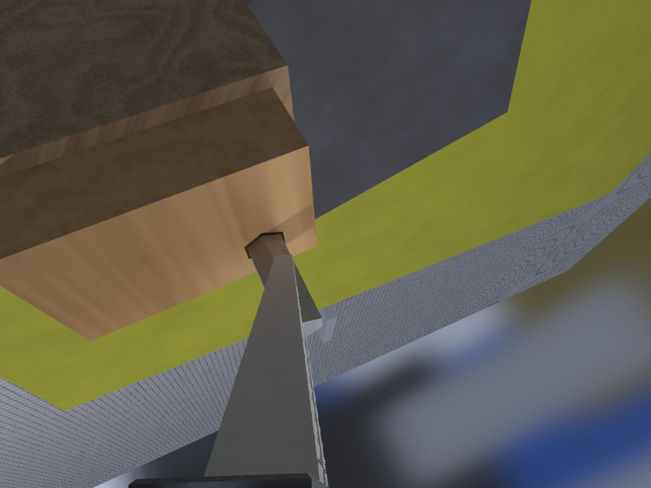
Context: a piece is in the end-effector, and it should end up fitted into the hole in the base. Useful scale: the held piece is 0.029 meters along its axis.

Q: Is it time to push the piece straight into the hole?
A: Yes. It's lined up and straight, so slide it straight in.
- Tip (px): (265, 246)
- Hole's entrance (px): (265, 245)
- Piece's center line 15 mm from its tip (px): (284, 286)
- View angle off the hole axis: 59 degrees
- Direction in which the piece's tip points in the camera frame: [-0.43, -0.77, 0.47]
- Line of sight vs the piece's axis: 59 degrees
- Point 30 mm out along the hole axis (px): (305, 331)

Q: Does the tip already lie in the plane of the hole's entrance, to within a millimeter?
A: Yes
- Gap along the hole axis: 0.0002 m
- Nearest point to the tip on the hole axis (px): (265, 245)
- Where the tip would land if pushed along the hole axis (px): (265, 245)
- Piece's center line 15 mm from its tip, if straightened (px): (284, 286)
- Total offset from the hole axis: 0.0002 m
